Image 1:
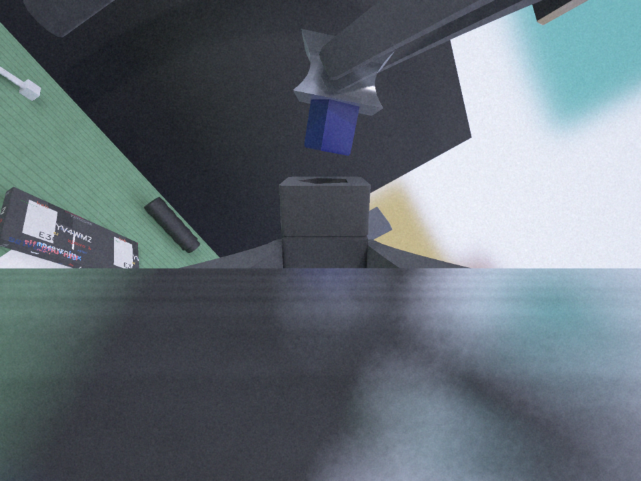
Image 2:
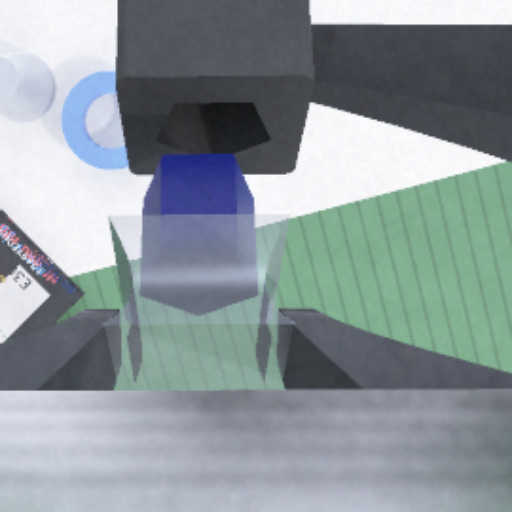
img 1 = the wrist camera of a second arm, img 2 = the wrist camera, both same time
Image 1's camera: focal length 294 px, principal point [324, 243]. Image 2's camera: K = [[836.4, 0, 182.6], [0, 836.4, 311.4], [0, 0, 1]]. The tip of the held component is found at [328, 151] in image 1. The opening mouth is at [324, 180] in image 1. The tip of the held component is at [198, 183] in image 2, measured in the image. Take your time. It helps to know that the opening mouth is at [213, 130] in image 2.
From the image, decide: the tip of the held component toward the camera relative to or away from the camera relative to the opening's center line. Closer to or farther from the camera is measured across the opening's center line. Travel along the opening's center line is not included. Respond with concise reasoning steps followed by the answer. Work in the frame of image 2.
Image 2: tip at [198, 183], opening at [213, 130]
Image 1: tip at [328, 151], opening at [324, 180]
Let g be the gap along the axis, d the offset away from image 2's camera, and s the offset to the right in image 2
s ≈ -3.0 mm
In image 2 it looks 9.9 mm out along the axis: 0.86 g + 0.51 d + 0.01 s = 9.9
In image 1 it looks 1.8 mm across the axis (right is positive): -1.0 d + 0.01 s = 1.8
Solving: g = 12.6 mm, d = -1.8 mm
Answer: toward

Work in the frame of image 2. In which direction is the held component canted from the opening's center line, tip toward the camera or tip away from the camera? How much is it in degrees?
away, 10°

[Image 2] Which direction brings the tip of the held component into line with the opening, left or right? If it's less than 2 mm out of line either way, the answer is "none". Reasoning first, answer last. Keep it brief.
Tip at [198, 183], opening at [213, 130]
Gap along the axis ≈ 12.6 mm
Pushed straight in, it lands at [198, 126]
Its miss has a component of 15.2 px left
Scale that way ≈ 5.03 px/mm
Offset = 15.2 / 5.03 = 3.0 mm
Answer: right
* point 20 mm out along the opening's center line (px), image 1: [324, 134]
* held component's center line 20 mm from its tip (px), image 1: [337, 104]
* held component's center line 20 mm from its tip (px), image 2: [198, 271]
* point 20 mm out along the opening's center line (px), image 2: [214, 222]
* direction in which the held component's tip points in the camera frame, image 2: [0.01, -0.88, 0.48]
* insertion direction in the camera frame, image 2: [0.00, -0.95, 0.32]
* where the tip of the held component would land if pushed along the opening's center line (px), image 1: [328, 179]

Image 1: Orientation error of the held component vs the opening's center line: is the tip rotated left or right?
left
